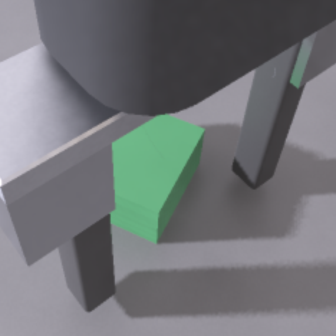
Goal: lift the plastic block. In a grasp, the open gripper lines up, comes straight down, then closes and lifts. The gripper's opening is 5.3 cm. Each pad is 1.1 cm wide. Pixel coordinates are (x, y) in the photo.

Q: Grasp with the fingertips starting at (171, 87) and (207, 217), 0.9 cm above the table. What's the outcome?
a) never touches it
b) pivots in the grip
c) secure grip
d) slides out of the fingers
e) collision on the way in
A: d
